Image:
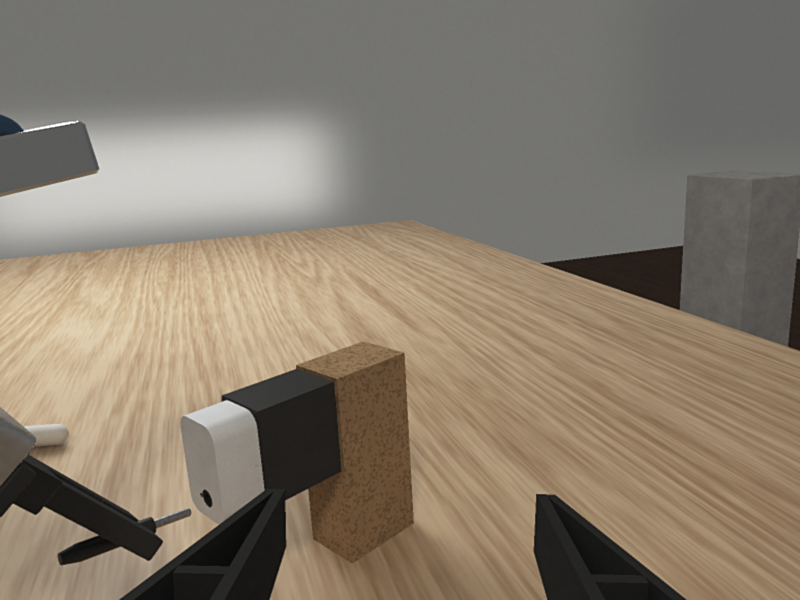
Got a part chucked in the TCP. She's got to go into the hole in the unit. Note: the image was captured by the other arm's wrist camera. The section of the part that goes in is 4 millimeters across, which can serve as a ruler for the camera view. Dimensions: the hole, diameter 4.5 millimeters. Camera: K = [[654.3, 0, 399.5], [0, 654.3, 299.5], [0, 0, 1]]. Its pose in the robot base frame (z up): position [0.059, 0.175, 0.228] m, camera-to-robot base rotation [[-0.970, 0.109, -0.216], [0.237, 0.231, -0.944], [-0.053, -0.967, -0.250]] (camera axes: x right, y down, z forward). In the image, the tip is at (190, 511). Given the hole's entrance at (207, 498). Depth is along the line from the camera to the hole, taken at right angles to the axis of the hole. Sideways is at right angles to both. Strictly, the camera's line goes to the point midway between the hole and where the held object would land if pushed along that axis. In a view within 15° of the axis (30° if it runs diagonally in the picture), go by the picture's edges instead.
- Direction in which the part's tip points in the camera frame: [0.71, -0.12, 0.70]
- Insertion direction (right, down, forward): [0.70, -0.22, 0.68]
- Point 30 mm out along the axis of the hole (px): (145, 527)
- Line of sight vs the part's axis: 67°
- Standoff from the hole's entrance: 7 mm
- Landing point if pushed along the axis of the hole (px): (204, 504)
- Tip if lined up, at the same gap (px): (193, 505)
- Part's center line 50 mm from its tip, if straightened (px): (78, 564)
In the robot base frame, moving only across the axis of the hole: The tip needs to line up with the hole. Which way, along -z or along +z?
+z
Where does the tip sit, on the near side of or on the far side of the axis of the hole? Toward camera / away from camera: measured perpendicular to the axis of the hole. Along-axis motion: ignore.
Far side
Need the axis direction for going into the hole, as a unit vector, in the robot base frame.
[-0.85, -0.53, 0.00]
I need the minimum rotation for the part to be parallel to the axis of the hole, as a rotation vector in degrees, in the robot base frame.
[-3, 5, 1]
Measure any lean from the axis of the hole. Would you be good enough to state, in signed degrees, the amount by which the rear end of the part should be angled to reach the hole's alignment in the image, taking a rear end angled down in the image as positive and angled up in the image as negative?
+5°
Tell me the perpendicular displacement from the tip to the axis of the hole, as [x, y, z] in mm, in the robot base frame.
[-2.3, 3.6, 5.1]
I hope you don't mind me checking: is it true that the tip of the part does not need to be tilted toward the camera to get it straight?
No
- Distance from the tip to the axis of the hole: 7 mm
